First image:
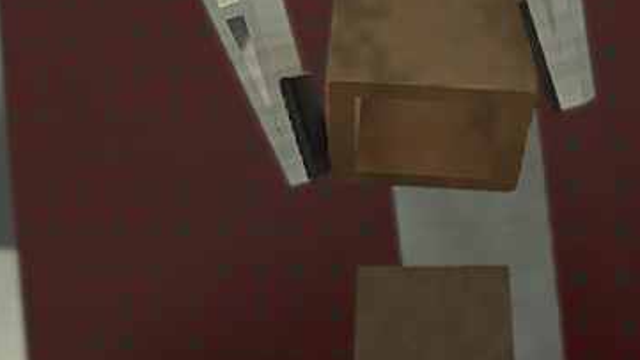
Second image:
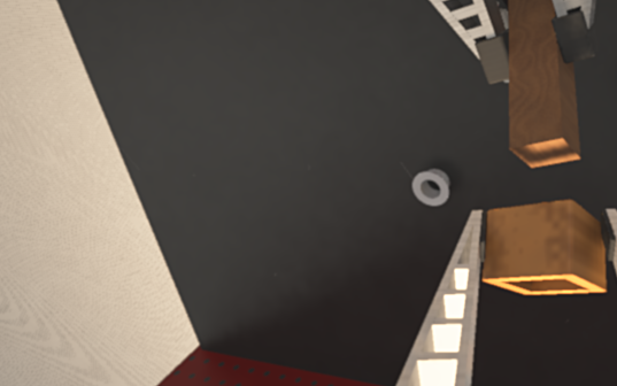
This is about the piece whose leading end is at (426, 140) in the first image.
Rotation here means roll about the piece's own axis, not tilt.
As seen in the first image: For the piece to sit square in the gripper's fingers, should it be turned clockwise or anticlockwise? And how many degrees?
29 degrees anticlockwise

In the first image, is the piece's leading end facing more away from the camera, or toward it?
toward

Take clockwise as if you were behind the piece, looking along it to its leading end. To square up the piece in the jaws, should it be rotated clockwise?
yes

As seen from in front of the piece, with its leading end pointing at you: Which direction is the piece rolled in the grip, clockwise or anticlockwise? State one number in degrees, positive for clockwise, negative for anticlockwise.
29

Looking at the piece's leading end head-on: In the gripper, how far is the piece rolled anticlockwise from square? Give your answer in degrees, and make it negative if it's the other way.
-29
